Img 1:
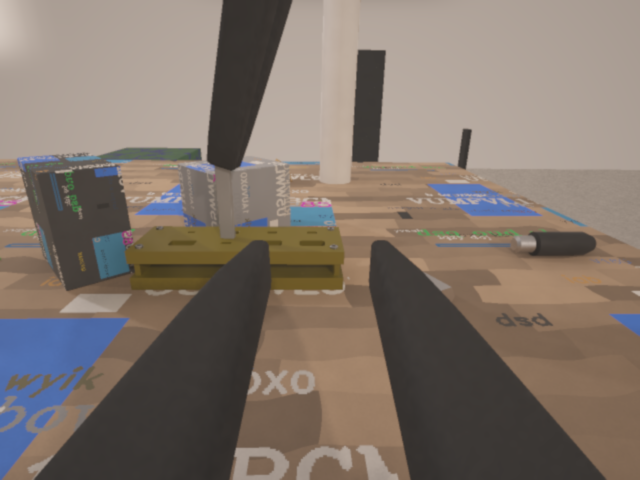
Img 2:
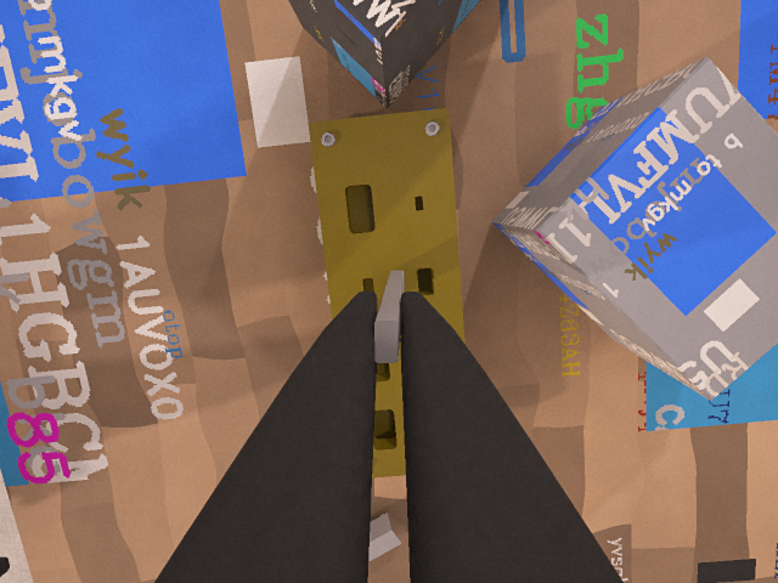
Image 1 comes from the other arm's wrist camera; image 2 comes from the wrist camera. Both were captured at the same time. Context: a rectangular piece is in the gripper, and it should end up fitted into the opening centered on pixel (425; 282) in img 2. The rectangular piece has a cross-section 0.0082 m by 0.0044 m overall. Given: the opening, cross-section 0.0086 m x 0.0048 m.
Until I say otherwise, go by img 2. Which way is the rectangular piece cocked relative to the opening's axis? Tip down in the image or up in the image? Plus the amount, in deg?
up, 0.5 degrees
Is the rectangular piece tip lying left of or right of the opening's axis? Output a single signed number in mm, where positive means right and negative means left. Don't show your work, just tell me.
-9.0
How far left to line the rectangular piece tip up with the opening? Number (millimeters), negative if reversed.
-9.0
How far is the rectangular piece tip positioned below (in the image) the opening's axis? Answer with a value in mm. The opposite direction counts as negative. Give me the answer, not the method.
0.3
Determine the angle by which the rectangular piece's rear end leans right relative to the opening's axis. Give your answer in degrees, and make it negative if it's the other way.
-1.9
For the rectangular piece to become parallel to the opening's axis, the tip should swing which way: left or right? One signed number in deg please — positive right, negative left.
-1.9
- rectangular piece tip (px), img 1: [228, 236]
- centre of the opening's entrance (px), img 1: [232, 232]
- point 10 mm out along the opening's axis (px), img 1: [230, 216]
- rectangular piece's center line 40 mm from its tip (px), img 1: [222, 170]
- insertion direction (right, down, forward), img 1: [-0.01, 0.93, 0.35]
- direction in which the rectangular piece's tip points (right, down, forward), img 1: [-0.02, 0.92, 0.39]
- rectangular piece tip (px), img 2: [397, 283]
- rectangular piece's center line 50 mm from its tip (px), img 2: [389, 325]
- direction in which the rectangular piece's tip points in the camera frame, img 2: [0.05, -0.20, 0.98]
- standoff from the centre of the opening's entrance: 0.3 mm
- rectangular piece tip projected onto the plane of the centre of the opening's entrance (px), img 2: [397, 282]
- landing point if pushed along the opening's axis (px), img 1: [228, 237]
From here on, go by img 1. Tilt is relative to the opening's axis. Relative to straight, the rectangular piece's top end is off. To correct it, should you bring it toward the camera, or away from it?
away
